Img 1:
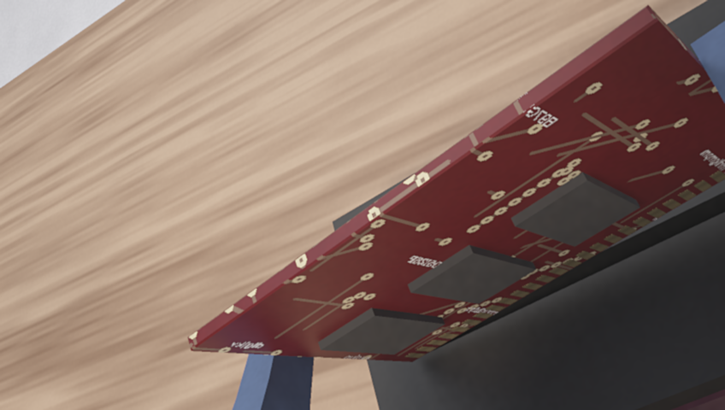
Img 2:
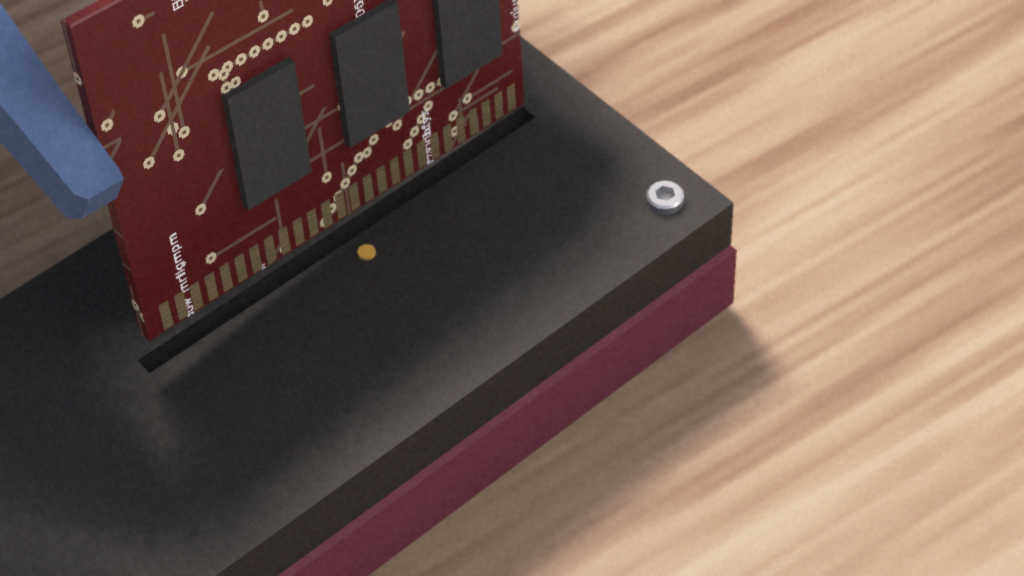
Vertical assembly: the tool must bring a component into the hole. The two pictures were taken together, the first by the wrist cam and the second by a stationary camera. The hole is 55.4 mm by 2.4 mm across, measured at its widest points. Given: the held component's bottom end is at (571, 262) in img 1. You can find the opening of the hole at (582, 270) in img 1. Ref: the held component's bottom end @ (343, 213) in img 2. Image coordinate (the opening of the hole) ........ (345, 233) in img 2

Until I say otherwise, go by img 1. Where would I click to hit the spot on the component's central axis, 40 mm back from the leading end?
(389, 208)
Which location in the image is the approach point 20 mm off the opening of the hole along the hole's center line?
(517, 226)
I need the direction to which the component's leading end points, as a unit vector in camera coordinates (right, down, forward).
[0.61, 0.18, 0.77]
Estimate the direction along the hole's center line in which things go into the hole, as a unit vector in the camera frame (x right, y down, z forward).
[0.57, 0.30, 0.76]
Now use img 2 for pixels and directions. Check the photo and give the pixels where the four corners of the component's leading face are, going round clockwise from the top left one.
(146, 331), (510, 101), (520, 107), (155, 339)
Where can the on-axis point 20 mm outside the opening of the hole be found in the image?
(324, 111)
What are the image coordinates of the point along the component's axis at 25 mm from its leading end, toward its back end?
(316, 33)
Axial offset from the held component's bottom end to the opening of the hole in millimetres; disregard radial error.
3.5 mm
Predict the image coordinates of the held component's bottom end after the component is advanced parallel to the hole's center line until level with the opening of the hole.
(346, 233)
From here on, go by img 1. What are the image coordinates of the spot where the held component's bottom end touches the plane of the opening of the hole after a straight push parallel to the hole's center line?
(581, 269)
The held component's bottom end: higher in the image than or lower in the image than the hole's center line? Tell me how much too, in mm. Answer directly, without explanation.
higher, 0.1 mm
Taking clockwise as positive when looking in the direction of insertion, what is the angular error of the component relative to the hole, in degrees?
-3°
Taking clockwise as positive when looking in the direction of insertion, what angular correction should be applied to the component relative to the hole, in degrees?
3°
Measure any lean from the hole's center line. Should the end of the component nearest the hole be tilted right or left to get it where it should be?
left
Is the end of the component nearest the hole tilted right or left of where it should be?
right
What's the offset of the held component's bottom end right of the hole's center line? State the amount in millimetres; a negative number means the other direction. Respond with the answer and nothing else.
-0.1
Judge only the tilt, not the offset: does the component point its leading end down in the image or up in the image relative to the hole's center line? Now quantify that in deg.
up, 7°
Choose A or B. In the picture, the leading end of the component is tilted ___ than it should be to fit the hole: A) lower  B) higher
B
